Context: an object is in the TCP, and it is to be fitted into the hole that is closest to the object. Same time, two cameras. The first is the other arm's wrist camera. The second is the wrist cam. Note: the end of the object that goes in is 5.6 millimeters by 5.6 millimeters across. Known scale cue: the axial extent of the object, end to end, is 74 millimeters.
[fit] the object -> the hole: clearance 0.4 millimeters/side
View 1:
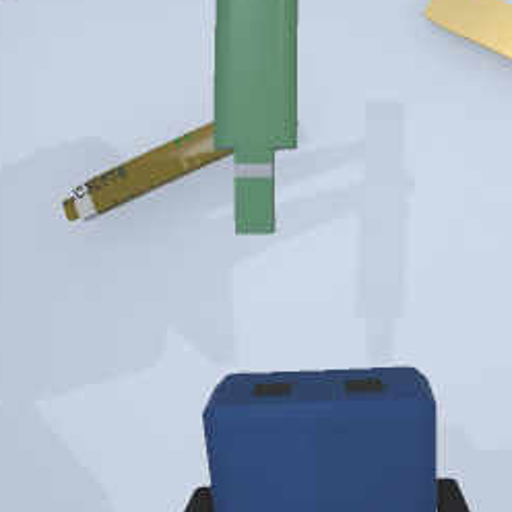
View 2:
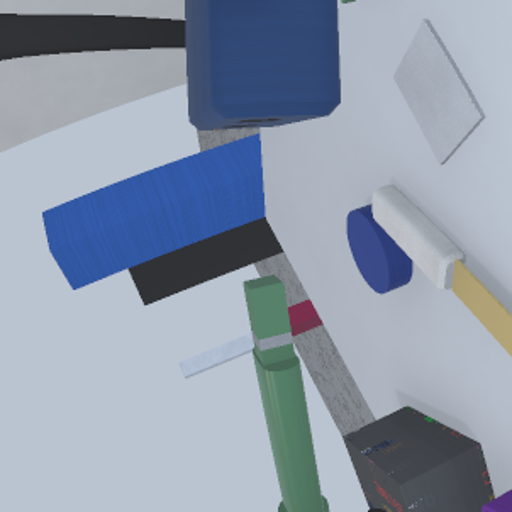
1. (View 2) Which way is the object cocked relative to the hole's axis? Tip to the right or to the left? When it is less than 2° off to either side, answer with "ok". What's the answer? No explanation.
left
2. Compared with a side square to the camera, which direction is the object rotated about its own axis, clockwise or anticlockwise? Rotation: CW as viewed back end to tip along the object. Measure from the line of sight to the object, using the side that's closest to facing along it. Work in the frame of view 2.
clockwise
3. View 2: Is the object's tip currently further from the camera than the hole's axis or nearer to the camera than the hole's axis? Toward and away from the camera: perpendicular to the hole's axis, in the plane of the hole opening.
nearer
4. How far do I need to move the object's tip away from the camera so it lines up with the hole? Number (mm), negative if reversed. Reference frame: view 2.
1.0
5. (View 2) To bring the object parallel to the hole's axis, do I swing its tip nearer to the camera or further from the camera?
further
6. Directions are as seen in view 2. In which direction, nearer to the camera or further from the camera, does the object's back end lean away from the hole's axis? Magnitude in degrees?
further, 3.8°
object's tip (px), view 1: [255, 233]
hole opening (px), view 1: [272, 389]
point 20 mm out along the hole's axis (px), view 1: [263, 270]
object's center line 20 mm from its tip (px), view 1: [255, 106]
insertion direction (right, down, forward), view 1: [0.05, 0.98, 0.17]
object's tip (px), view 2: [262, 281]
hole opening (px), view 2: [259, 120]
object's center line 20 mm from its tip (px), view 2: [281, 389]
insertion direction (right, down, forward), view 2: [-0.03, -0.95, -0.30]
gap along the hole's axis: 26.1 mm
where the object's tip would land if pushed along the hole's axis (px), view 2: [253, 120]
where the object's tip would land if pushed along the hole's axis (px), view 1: [267, 391]
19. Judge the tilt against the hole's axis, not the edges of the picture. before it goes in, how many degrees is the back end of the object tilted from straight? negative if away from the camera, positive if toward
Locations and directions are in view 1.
-5.7°
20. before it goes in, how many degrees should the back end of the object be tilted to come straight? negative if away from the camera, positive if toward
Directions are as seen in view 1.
+5.7°
